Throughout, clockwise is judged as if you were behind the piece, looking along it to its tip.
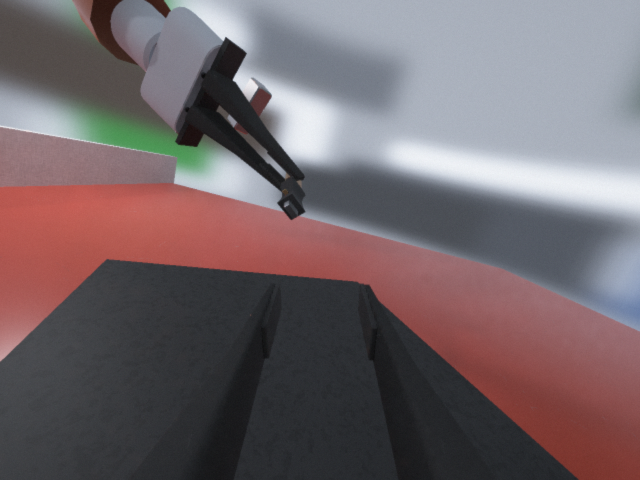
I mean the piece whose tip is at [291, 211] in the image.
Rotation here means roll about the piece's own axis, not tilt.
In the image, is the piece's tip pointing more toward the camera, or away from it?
Toward
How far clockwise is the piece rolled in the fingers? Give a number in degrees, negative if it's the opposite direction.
-19
